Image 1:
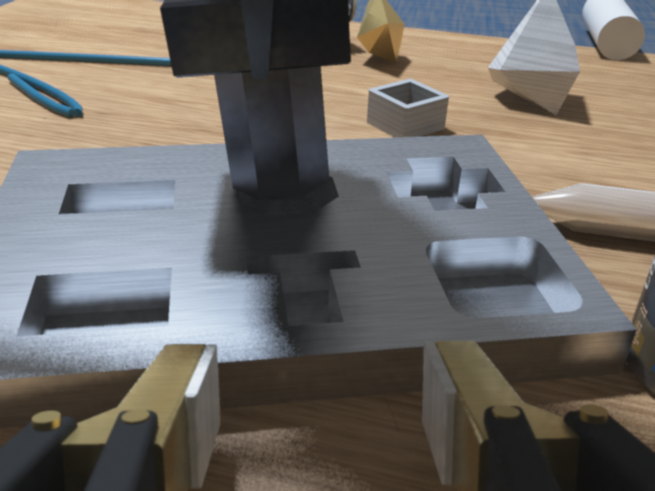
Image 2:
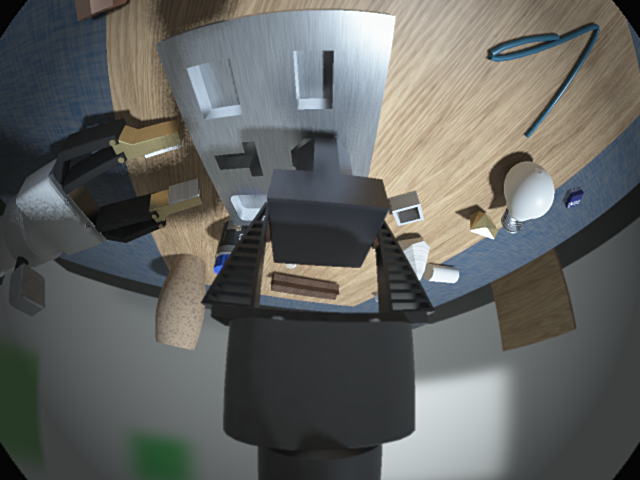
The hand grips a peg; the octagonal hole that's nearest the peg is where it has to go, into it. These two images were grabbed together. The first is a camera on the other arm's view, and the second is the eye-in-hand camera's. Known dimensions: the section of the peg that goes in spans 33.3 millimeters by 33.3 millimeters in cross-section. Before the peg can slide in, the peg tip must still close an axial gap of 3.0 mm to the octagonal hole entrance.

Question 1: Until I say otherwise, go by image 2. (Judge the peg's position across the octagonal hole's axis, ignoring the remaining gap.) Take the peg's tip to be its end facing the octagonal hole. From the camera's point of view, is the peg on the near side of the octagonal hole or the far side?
The near side.

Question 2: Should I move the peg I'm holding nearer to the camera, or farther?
I should move it farther.

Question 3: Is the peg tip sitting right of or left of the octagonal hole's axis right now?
Right

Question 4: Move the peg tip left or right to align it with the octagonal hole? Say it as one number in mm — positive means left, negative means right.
4.5

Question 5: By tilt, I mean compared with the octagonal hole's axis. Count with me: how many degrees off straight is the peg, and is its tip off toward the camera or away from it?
6 degrees, away from the camera.

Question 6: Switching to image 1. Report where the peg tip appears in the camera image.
(281, 175)

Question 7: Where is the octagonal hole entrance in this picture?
(287, 188)

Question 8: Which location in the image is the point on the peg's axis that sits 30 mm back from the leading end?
(271, 94)

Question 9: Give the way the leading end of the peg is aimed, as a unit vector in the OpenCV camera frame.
[0.07, 0.83, 0.56]

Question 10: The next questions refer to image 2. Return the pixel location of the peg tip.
(323, 159)

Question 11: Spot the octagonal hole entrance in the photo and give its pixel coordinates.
(316, 158)

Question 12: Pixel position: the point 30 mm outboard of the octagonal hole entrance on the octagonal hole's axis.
(315, 190)

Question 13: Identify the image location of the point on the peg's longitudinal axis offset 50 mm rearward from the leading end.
(323, 213)

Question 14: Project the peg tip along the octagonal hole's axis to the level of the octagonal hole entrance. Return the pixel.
(323, 156)

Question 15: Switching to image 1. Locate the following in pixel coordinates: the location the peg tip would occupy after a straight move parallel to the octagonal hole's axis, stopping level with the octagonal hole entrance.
(281, 182)

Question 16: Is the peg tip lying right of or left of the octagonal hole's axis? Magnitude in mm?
Left, 2.1 mm

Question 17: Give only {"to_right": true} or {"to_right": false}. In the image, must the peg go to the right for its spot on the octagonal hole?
{"to_right": true}

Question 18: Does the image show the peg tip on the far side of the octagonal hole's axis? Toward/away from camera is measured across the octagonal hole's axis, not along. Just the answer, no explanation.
Yes
